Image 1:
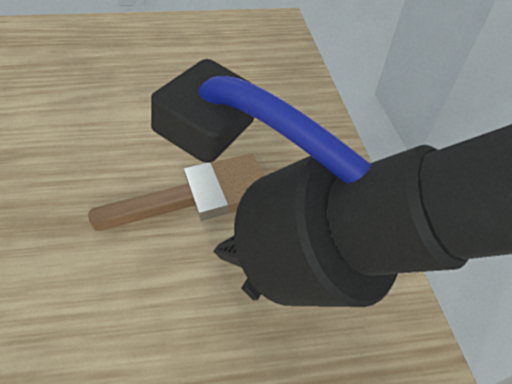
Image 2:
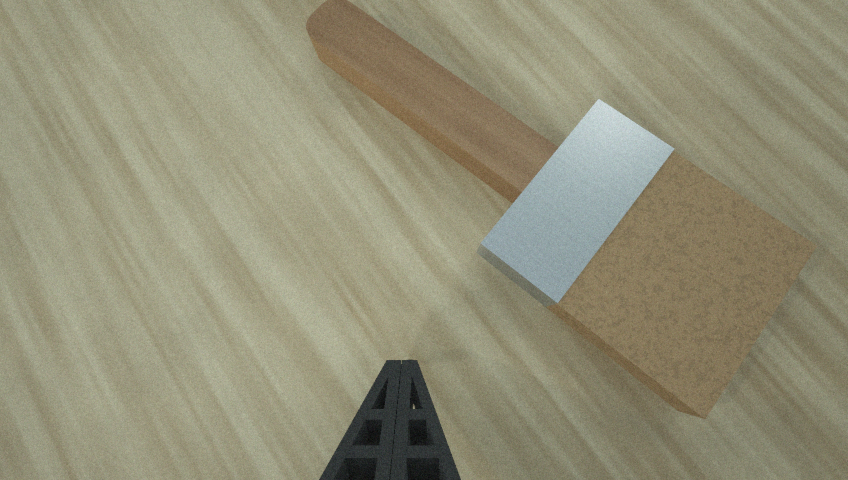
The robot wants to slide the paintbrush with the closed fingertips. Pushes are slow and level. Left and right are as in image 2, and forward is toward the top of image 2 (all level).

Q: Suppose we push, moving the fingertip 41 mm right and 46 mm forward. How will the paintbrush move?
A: It slides along with almost no turn.

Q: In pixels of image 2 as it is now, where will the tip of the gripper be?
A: (542, 209)

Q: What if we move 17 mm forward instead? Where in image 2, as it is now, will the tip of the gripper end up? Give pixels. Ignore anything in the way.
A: (403, 308)

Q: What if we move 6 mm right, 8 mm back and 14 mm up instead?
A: (424, 412)

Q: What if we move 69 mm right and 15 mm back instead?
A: (669, 433)
